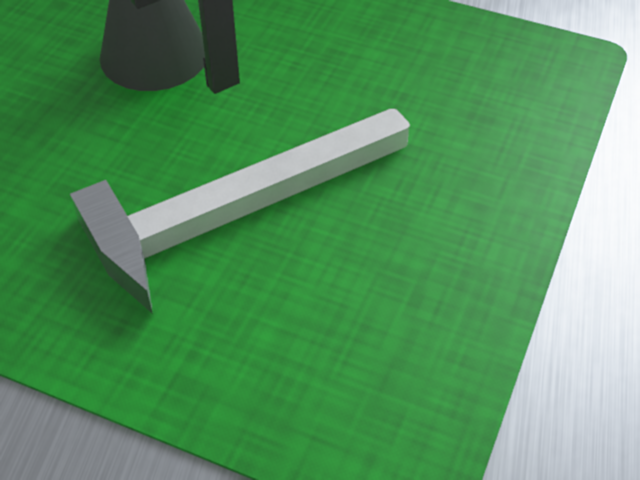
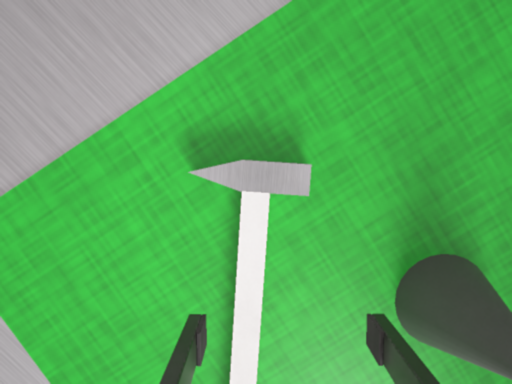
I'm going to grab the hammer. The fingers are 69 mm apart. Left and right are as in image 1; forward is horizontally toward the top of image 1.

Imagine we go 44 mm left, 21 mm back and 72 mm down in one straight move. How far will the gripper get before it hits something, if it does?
All the way
